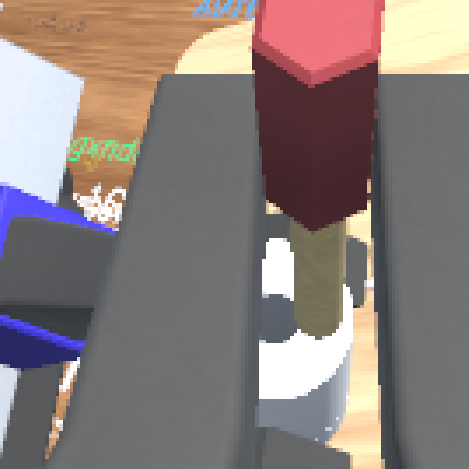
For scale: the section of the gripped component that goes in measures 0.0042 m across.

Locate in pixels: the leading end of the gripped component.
[319, 313]
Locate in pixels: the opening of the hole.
[275, 317]
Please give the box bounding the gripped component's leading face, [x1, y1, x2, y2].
[294, 289, 343, 339]
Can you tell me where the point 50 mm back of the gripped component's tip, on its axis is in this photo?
[318, 29]
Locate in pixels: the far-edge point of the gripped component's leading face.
[317, 289]
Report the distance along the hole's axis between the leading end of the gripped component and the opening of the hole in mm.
7.5 mm
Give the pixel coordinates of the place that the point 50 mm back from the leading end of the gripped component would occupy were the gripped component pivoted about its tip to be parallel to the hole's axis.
[318, 29]
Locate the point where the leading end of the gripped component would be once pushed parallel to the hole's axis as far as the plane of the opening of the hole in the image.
[319, 339]
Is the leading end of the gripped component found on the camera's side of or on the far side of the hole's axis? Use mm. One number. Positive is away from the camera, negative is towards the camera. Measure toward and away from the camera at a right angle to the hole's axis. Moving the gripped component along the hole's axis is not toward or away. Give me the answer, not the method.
-2.3
